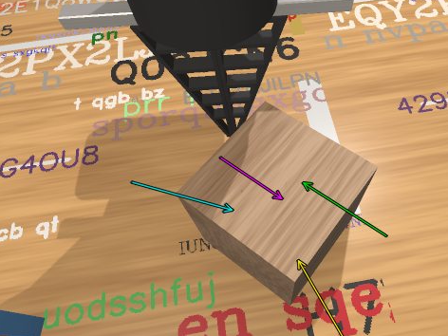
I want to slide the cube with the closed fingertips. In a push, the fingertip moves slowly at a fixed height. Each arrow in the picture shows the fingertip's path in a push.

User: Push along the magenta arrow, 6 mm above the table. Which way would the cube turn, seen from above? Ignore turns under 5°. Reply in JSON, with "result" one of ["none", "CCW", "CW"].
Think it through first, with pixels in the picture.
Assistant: The push goes from (220, 157) to (281, 198).
In the picture, it goes mostly right.
The center of mass is at (278, 209). Projected to the push's height, it's at (278, 226).
The push's line passes above the center of mass.
Pushing right, above the center of mass, turns it clockwise.
Answer: {"result": "CW"}
